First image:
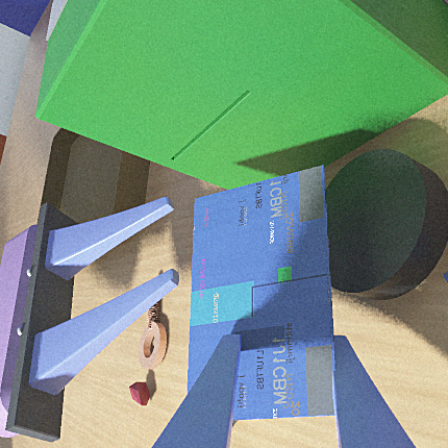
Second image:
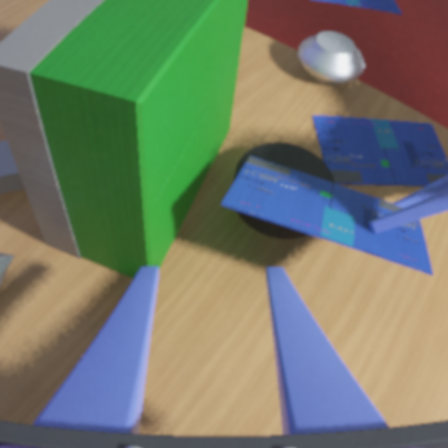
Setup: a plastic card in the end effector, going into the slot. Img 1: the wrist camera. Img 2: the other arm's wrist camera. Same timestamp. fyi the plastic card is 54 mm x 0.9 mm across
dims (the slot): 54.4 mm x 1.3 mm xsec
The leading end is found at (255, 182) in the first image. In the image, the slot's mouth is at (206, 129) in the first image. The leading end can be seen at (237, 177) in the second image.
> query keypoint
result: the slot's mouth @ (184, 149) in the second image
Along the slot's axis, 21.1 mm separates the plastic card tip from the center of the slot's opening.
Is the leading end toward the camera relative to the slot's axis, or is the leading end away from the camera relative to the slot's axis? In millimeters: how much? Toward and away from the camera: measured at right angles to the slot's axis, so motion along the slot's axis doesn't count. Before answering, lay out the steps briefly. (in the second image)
The second image: leading end at (237, 177), slot at (184, 149)
The first image: leading end at (255, 182), slot at (206, 129)
Let g be the gap along the axis, d the offset away from the second image's camera, and s the offset downward in the second image
s ≈ 4.1 mm
In the second image it looks 25.0 mm out along the axis: 0.97 g + 0.24 d = 25.0
In the first image it looks 19.2 mm across the axis (right is positive): 0.99 d + 0.17 s = 19.2
Solving: g = 21.1 mm, d = 18.7 mm
So: away, 18.7 mm
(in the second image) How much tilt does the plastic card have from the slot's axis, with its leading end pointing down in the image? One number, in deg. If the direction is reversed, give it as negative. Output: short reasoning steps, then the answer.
Leading end at (237, 177)
50 mm back along its center line: (348, 214)
If it were straight, that would be at (348, 215)
The difference has a component of 1.7 px up in the image
At about 2.37 px/mm, that's 1.7 / 2.37 = 0.7 mm
Its back end leans asin(0.7 / 50) = 1° that way, so its leading end points down in the image
So: 1
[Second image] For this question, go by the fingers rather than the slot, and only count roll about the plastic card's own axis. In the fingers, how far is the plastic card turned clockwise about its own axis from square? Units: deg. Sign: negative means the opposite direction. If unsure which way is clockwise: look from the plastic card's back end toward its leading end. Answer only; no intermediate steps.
-24
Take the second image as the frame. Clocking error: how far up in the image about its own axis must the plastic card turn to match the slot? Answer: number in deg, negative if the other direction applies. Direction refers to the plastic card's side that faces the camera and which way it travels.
-26
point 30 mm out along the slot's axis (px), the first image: (203, 199)
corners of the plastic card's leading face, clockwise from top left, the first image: (197, 197), (319, 165), (320, 166), (198, 198)
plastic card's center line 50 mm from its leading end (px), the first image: (256, 310)
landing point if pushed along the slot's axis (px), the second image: (191, 162)
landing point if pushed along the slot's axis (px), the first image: (256, 135)
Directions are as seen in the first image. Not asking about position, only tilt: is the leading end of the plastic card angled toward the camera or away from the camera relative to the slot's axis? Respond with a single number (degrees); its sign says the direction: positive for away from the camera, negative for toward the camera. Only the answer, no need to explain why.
1
